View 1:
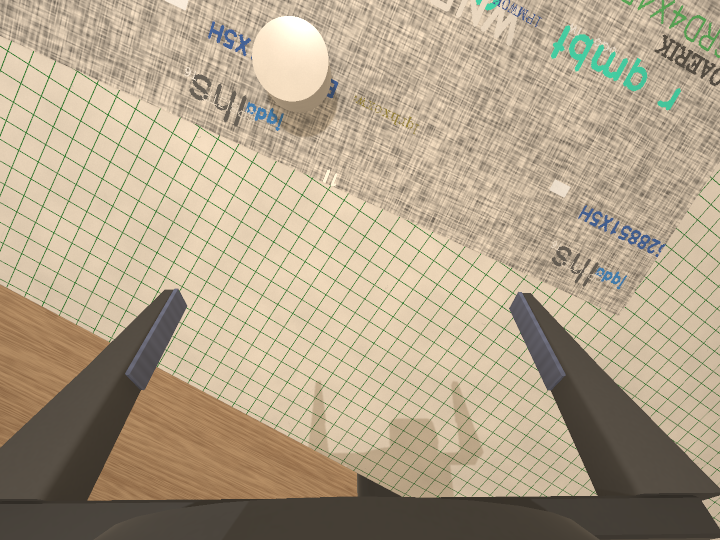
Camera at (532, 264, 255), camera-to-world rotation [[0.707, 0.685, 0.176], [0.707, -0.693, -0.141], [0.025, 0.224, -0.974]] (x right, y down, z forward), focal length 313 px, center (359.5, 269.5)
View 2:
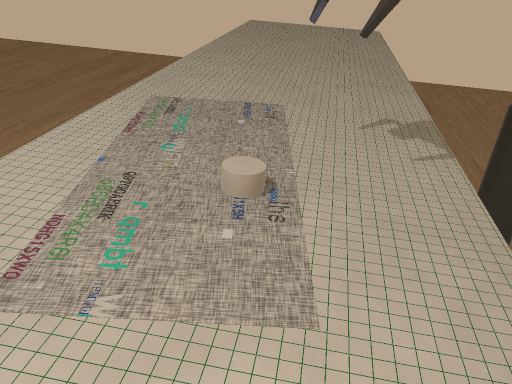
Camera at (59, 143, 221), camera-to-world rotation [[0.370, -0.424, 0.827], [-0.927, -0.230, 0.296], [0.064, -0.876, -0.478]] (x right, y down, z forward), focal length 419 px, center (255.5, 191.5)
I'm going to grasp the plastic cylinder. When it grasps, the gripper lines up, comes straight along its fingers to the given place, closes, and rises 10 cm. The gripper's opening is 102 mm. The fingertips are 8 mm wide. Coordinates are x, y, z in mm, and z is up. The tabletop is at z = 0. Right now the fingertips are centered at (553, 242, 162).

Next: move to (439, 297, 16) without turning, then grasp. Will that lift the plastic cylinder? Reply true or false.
true

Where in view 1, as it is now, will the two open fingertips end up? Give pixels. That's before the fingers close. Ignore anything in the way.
(213, 59) and (364, 64)

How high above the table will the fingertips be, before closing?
16 mm

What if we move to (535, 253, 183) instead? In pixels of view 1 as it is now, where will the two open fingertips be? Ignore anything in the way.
(99, 235) and (546, 242)

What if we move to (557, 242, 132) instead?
(231, 280) and (481, 282)

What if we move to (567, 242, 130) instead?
(250, 294) and (493, 296)

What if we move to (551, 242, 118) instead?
(231, 262) and (460, 265)

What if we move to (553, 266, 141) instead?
(256, 233) and (534, 237)

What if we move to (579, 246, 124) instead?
(282, 303) and (511, 305)

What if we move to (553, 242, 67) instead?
(266, 248) and (434, 250)

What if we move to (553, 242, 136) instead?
(219, 276) and (479, 279)
